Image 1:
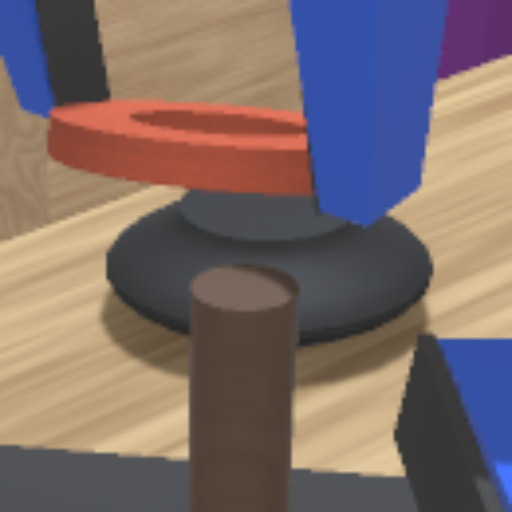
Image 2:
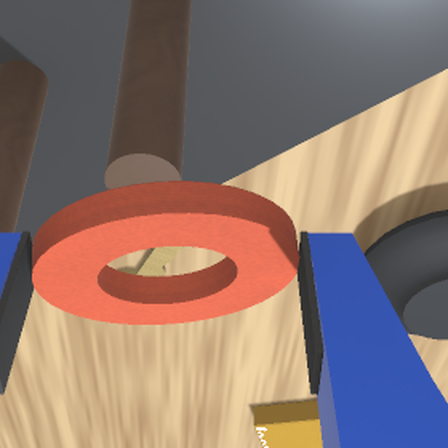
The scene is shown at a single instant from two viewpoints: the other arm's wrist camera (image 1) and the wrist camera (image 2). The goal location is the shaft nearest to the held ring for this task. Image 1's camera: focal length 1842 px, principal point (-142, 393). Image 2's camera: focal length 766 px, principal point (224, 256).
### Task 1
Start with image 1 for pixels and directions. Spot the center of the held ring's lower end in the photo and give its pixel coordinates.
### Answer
(214, 165)

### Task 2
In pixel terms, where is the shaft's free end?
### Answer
(244, 286)

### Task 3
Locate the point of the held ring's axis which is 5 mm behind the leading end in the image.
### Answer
(219, 124)

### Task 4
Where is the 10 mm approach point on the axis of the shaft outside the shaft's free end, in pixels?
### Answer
(246, 213)

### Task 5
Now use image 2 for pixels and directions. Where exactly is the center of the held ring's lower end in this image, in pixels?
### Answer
(166, 247)

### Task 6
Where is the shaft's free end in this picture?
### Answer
(143, 181)

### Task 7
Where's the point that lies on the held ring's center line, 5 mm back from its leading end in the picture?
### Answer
(168, 276)

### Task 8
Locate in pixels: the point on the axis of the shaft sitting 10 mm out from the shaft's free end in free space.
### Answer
(138, 225)

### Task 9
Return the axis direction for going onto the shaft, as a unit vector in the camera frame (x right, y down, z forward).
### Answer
[0.01, -0.77, 0.63]

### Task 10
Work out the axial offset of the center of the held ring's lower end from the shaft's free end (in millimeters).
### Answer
15.2 mm

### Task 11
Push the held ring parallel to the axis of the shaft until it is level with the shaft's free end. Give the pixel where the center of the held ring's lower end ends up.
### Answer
(170, 179)

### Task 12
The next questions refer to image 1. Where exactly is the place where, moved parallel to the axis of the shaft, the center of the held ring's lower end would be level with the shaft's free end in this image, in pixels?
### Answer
(212, 276)

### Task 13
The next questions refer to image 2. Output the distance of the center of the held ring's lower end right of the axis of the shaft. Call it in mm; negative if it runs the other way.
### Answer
4.7

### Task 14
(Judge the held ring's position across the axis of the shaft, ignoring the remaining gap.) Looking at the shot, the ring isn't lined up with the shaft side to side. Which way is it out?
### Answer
Right

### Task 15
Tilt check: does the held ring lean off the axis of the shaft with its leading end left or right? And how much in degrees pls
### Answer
Left, 7°

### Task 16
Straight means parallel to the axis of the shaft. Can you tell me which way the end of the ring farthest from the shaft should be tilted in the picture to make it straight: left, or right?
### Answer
Left

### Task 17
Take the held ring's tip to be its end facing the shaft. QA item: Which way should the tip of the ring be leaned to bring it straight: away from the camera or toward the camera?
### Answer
The tip should be leaned 13° away from the camera.

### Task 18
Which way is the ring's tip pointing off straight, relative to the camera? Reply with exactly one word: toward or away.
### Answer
toward

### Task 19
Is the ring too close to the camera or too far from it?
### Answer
Too close

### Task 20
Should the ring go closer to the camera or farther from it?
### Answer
Farther

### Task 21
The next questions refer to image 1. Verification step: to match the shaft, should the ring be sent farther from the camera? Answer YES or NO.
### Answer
NO
